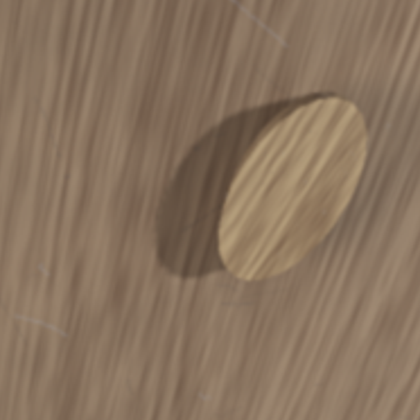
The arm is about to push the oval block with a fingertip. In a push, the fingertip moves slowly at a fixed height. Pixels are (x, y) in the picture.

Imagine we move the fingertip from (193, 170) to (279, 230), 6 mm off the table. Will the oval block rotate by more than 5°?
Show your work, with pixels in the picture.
In the picture, it goes mostly right.
The center of mass is at (289, 185). Projected to the push's height, it's at (288, 180).
The push's line passes below the center of mass.
Pushing right, below the center of mass, turns it counterclockwise.
Answer: Yes.
